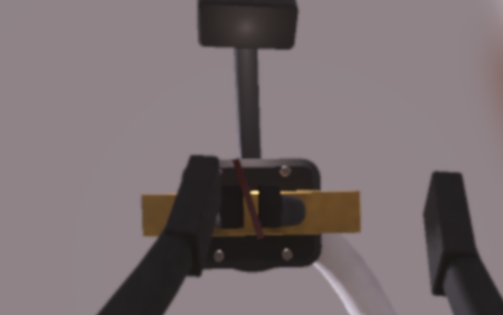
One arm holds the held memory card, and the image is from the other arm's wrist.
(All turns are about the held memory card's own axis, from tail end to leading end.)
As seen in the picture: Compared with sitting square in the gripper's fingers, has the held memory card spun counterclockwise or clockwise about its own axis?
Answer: counterclockwise
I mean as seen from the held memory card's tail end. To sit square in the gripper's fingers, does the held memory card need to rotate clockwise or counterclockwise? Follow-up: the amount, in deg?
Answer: counterclockwise, 16.9°
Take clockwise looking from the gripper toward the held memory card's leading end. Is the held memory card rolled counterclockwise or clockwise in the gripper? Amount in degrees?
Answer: clockwise, 16.9°
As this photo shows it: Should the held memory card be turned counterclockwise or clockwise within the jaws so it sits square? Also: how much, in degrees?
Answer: clockwise, 16.9°
